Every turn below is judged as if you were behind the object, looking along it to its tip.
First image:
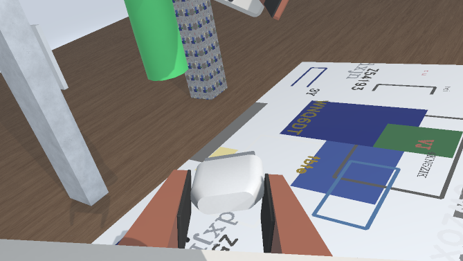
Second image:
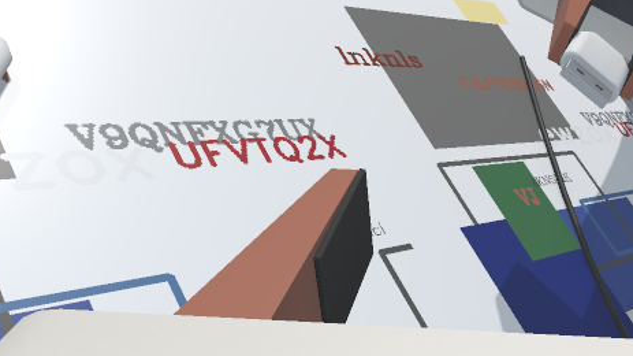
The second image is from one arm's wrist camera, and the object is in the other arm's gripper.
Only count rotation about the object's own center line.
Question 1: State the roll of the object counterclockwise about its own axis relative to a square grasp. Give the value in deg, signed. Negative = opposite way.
13.2

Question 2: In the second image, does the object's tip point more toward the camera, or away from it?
toward
